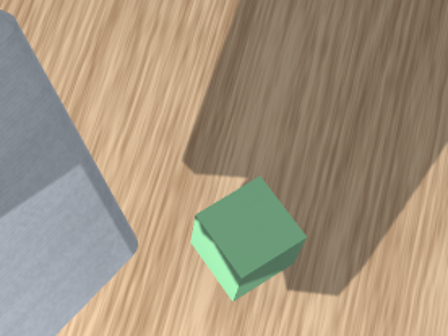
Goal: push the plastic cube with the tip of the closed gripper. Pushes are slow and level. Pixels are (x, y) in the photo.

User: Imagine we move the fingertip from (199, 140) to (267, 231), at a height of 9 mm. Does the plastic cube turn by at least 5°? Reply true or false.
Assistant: true

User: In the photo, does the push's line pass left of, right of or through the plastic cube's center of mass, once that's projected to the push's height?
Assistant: Right of it

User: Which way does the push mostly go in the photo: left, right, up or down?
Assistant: down
